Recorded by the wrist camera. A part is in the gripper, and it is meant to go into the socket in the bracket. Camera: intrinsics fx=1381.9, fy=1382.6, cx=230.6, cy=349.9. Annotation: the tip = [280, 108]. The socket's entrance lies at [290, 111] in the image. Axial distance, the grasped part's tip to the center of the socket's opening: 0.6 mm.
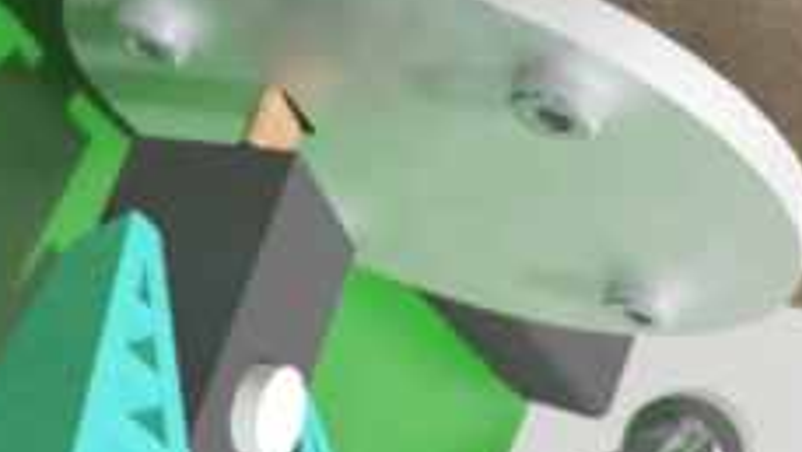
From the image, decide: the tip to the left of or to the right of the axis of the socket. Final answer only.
Left

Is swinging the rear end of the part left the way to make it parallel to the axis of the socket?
Yes

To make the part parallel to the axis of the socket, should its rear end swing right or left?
Left

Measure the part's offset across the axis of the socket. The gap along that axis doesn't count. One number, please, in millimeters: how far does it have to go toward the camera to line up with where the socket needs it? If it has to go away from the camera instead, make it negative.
-1.3 mm

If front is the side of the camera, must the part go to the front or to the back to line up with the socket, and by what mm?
To the back, 1.3 mm.

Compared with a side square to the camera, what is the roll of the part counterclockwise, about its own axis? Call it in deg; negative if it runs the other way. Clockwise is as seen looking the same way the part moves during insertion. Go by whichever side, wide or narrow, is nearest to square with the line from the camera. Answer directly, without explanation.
32

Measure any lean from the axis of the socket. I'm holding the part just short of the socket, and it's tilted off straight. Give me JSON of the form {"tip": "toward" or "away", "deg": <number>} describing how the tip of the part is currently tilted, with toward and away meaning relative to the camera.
{"tip": "away", "deg": 8}

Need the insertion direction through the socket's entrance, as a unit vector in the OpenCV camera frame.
[0.39, -0.90, 0.19]

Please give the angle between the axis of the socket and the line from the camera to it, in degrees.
69

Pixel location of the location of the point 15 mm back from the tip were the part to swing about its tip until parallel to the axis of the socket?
[213, 262]

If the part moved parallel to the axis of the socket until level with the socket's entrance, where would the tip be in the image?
[283, 102]
